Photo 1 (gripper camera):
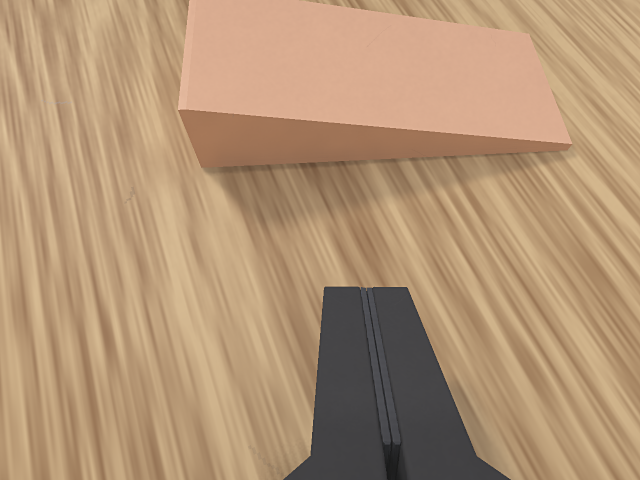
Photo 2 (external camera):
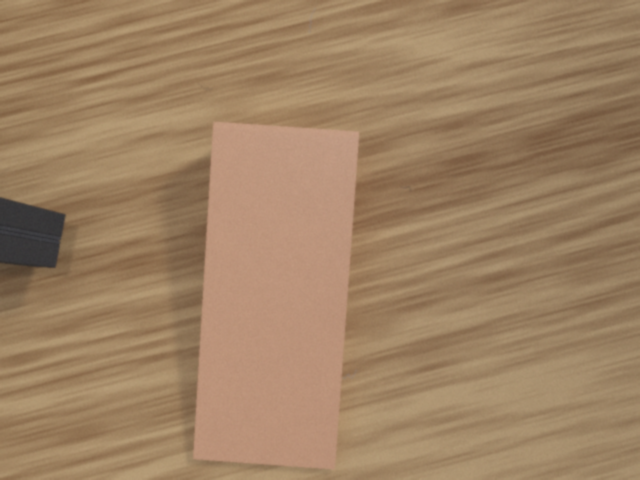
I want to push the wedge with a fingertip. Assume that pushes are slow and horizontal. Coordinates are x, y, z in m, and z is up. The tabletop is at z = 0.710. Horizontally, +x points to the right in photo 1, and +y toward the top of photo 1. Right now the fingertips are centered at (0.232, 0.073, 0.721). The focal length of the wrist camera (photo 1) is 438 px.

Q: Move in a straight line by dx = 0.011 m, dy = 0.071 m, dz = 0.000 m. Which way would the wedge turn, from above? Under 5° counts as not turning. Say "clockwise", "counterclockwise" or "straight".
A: counterclockwise

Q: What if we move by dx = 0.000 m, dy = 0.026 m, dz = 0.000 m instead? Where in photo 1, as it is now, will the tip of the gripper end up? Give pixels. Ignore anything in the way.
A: (358, 223)
